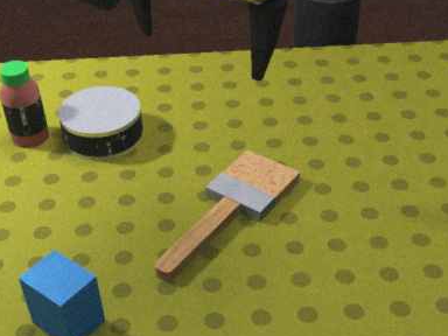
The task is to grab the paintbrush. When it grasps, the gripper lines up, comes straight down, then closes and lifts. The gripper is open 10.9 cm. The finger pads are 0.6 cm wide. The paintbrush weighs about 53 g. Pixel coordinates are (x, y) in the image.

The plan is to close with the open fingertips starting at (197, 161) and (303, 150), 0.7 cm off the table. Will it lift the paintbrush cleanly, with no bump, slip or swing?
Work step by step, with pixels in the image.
Way in: clear.
The fingers overlap it by 0.5 cm from their tips.
They meet a corner or a slope.
That's too steep for friction to hold.
Answer: No.
